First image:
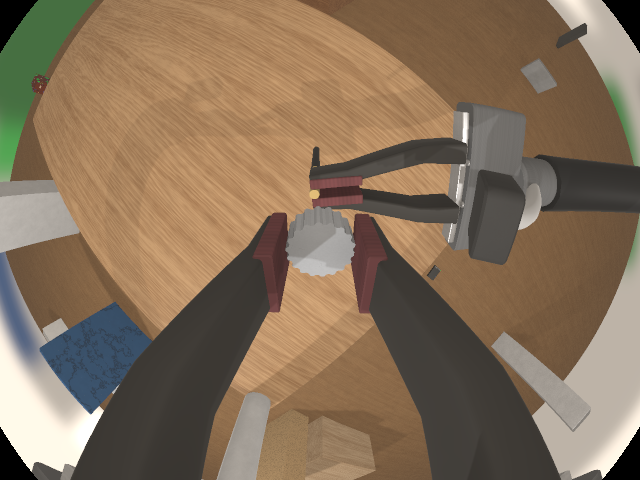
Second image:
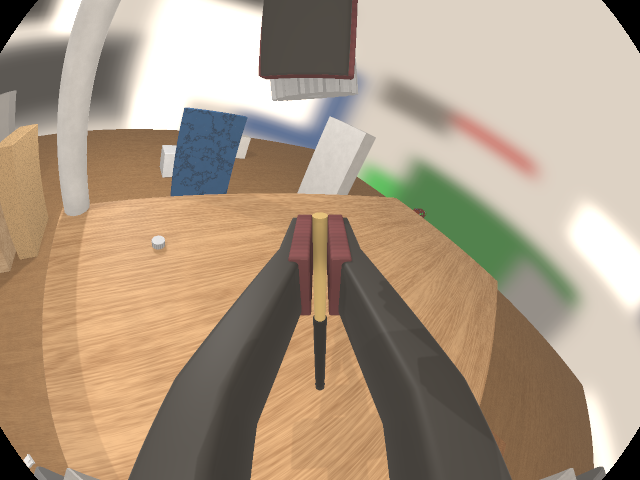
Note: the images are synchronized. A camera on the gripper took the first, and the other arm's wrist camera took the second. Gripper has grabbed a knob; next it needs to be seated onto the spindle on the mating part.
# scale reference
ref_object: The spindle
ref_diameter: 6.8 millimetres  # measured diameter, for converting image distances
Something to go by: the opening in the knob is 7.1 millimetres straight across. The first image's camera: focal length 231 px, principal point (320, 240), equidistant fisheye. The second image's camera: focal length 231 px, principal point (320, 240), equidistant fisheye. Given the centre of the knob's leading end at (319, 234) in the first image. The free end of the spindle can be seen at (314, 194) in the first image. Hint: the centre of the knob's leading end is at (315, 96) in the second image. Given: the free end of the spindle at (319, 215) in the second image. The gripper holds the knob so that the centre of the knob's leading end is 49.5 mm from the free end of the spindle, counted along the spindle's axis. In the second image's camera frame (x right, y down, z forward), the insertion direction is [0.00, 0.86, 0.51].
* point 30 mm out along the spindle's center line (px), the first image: (313, 214)
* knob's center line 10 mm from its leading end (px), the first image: (320, 247)
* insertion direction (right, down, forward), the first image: [-0.01, -0.54, 0.84]
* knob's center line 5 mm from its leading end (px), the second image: (314, 83)
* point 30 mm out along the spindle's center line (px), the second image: (319, 145)
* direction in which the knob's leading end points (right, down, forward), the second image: [0.07, 0.85, 0.52]
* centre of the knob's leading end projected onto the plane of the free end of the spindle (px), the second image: (315, 218)
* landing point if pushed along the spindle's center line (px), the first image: (319, 196)
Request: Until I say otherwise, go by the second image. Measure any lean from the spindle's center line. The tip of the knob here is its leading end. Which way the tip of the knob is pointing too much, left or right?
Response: It points too much to the right.
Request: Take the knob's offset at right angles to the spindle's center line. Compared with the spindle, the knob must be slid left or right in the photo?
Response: Right
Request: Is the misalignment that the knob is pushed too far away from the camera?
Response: No
